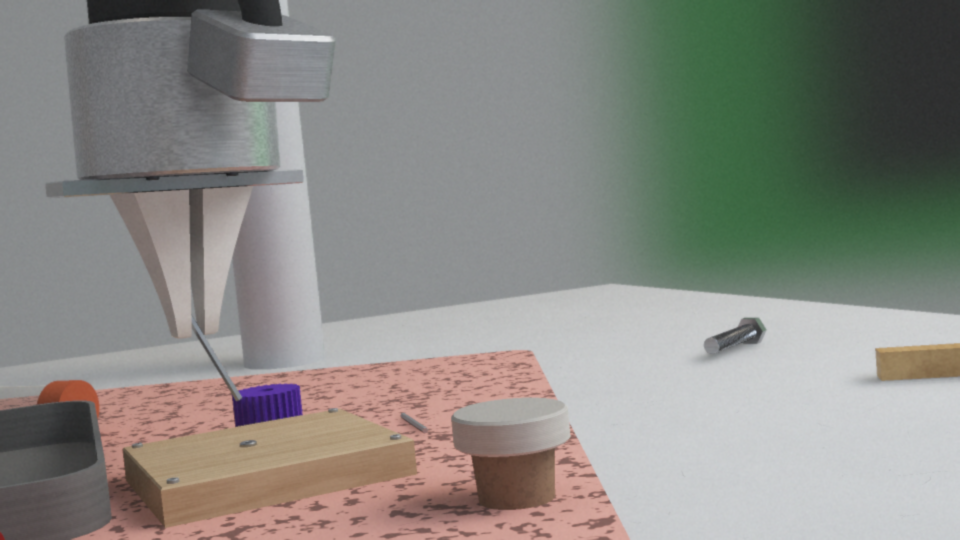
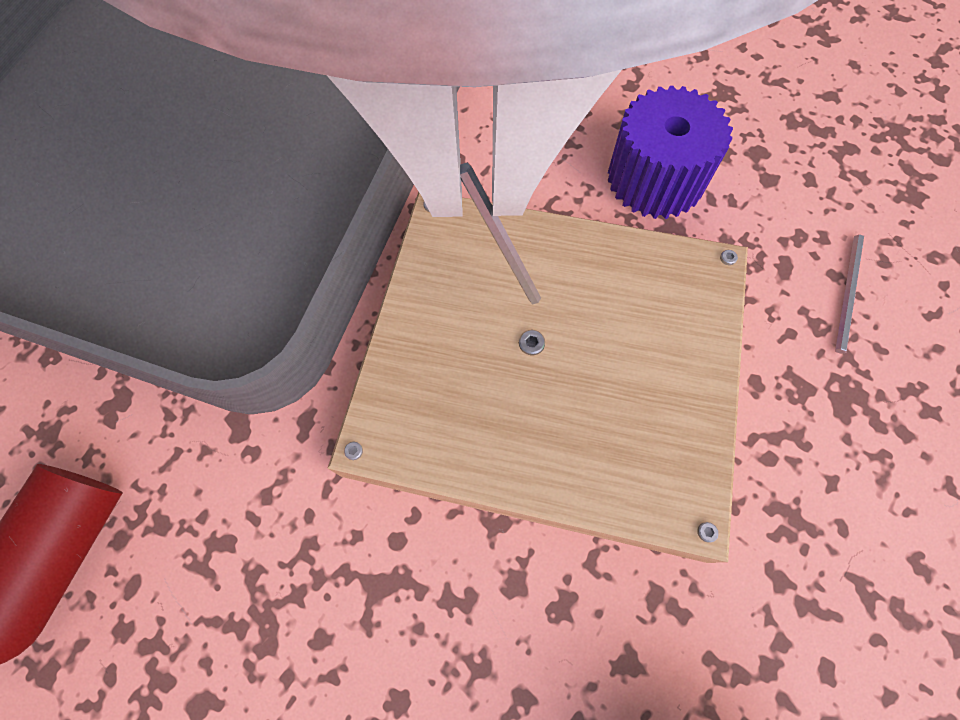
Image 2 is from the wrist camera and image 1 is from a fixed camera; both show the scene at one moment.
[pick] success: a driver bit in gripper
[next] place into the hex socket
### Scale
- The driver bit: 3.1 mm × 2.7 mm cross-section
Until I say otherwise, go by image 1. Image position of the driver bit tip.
(239, 399)

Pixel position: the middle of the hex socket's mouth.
(248, 441)

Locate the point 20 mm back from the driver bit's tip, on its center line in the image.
(213, 357)

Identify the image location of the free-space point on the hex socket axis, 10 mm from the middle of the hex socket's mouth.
(245, 417)

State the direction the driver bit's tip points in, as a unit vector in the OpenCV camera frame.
[0.48, 0.86, 0.16]

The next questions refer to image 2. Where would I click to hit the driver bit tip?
(535, 299)

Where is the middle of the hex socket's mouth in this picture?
(532, 341)

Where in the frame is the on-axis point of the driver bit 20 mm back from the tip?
(505, 245)

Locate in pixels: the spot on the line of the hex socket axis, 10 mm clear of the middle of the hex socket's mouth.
(534, 325)

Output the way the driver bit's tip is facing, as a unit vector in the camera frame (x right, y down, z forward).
[0.39, 0.50, 0.78]

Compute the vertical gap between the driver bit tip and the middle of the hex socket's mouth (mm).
17.5 mm

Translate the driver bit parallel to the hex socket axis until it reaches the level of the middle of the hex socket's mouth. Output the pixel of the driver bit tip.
(531, 329)

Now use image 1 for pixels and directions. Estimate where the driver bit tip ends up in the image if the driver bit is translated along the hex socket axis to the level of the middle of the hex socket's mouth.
(243, 441)

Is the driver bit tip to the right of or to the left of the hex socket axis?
left

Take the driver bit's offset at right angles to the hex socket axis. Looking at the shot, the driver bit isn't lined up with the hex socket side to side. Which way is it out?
Left

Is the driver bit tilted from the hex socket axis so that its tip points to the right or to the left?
right

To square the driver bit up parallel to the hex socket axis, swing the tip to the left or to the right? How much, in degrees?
left, 24°

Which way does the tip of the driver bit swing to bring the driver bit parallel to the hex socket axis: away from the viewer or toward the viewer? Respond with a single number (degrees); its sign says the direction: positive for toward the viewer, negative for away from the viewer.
0

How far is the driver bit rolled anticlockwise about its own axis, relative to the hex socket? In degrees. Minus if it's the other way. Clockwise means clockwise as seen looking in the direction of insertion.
14

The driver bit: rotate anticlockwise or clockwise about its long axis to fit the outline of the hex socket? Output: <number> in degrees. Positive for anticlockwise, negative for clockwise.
-14

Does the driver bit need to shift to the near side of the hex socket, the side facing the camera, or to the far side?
near

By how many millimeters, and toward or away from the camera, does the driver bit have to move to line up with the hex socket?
2.9 mm toward the camera.
